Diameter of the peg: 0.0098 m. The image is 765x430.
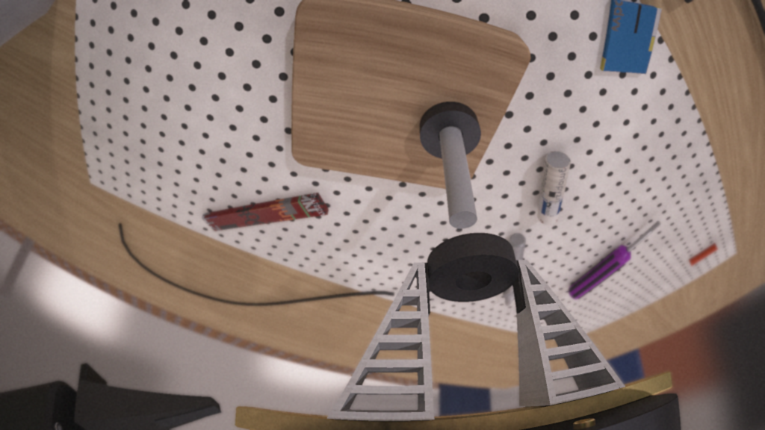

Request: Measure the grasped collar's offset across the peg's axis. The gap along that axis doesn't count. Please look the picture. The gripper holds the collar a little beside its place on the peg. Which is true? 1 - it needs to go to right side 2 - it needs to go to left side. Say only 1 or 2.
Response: 2
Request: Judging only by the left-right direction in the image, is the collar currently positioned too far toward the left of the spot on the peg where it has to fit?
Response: No
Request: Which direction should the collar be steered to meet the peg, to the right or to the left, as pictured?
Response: It should be steered to the left.
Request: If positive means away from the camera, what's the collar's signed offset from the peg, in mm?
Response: -2.3 mm
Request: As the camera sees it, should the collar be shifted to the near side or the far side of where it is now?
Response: the far side
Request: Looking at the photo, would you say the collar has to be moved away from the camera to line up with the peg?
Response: Yes
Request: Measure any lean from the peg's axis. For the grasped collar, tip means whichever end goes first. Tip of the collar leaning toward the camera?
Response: No
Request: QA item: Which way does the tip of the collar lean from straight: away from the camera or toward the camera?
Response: The tip leans 3° away from the camera.
